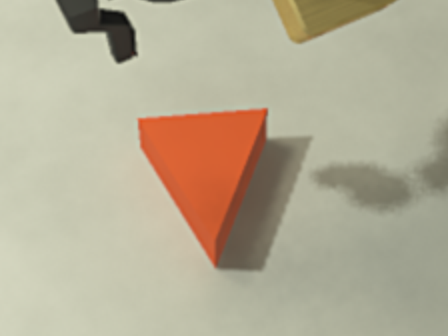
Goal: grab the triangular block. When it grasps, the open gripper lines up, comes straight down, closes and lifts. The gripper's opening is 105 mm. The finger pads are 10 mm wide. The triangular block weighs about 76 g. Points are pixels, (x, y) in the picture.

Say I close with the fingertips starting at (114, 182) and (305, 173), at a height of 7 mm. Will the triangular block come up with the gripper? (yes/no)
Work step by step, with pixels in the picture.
Way in: clear.
The fingers overlap it by 23 mm from their tips.
Width at the pads: 51 mm
Once gripped, the pads press on it about 25° from head-on.
Weight: about 76 g
Center of mass: (206, 169), 1 mm horizontally from the middle of where it's gripped
The pads can hold that.
Answer: yes
